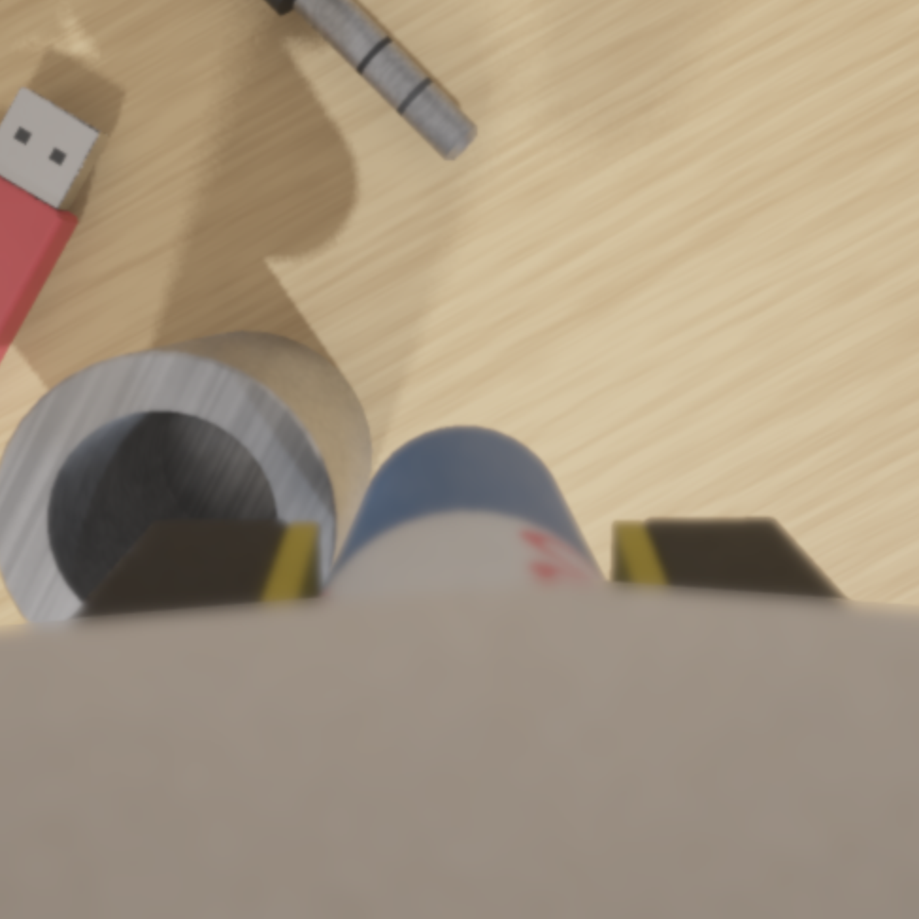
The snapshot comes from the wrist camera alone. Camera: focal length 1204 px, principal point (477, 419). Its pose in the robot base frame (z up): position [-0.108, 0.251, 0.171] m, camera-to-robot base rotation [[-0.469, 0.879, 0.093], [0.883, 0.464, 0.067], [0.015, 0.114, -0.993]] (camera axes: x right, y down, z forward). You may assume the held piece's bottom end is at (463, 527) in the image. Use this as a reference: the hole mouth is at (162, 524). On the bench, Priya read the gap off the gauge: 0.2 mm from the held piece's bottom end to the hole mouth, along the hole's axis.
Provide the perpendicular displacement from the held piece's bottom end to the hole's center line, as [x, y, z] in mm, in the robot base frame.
[14.0, -27.0, 0.0]

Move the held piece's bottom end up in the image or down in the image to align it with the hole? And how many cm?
0.03 cm up

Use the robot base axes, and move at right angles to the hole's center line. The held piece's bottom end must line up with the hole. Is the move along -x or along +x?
+x

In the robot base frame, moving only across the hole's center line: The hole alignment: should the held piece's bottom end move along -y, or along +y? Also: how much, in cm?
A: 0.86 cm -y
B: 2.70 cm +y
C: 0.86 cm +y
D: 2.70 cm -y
D
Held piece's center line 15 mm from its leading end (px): (464, 561)
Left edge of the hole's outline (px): (47, 525)
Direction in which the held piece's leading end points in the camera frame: [-0.02, -0.11, 0.99]
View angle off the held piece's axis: 12 deg
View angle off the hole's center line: 18 deg
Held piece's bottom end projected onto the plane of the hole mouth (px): (463, 526)
